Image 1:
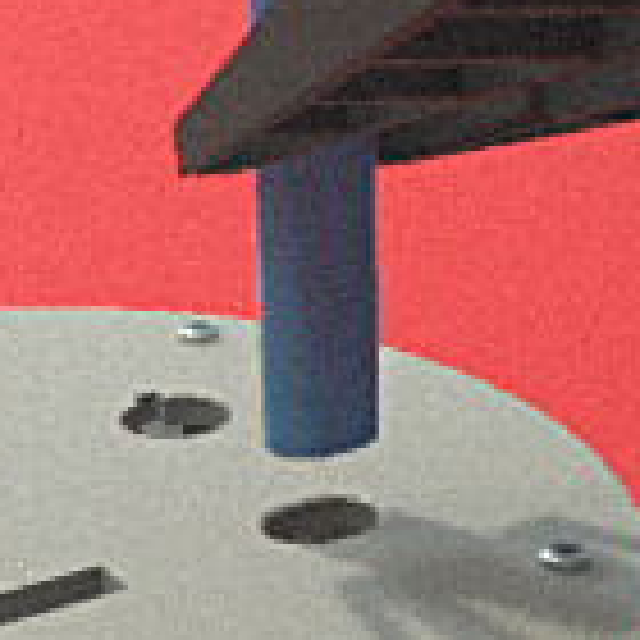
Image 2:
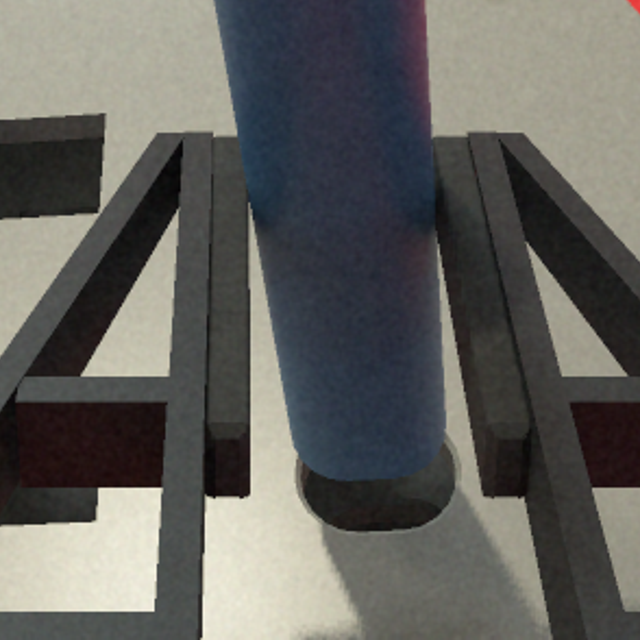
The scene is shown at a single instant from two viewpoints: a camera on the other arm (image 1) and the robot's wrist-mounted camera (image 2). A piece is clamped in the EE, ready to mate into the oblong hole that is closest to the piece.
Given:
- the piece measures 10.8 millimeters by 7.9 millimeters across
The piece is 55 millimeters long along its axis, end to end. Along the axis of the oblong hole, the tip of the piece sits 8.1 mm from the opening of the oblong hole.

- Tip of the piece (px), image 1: x=321, y=439
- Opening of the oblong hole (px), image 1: x=322, y=518
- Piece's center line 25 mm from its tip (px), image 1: x=314, y=164
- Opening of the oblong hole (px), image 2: x=377, y=471
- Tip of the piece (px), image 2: x=368, y=426
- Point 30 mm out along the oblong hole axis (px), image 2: x=352, y=242
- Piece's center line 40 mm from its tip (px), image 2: x=326, y=64
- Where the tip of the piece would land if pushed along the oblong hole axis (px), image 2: x=374, y=480
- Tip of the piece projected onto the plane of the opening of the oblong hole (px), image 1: x=323, y=521
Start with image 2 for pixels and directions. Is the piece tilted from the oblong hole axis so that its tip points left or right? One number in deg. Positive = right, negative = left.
0
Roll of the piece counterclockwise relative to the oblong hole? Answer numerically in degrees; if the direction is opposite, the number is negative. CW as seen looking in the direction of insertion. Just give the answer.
0
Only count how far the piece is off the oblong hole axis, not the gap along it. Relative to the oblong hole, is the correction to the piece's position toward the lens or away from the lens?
Away from the lens
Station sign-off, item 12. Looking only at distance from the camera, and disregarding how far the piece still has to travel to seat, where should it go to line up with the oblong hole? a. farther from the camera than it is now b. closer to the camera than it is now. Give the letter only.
a
